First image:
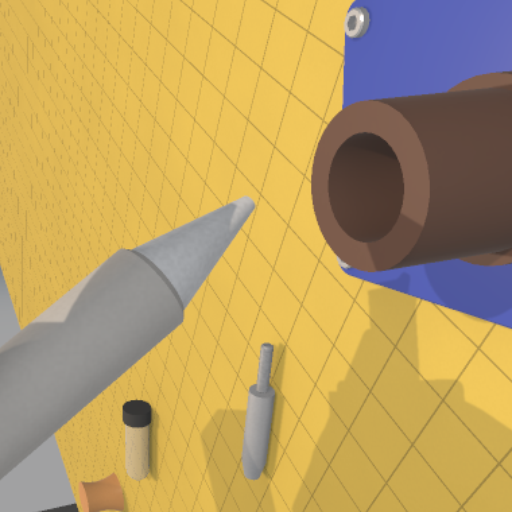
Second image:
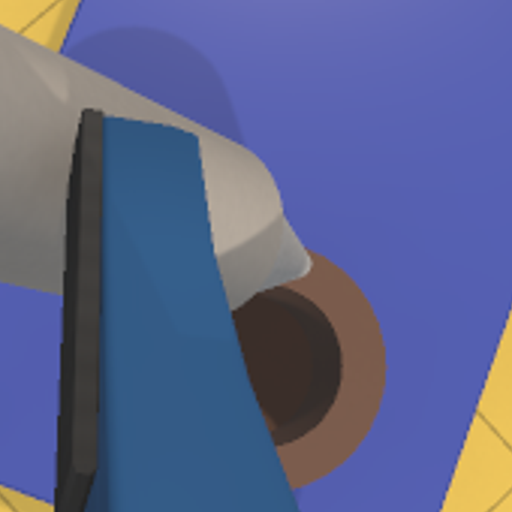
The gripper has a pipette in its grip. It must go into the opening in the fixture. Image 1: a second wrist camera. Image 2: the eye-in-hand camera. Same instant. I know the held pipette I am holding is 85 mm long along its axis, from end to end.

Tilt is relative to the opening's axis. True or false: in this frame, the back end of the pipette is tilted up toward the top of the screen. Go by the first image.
False
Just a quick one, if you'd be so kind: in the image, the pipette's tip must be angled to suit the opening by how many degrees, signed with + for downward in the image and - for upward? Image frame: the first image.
+30.2°
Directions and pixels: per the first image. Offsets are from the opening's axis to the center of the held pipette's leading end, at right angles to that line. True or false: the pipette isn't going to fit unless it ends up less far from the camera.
True
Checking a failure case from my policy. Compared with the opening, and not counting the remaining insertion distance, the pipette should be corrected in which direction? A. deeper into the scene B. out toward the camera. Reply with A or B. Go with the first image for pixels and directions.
B
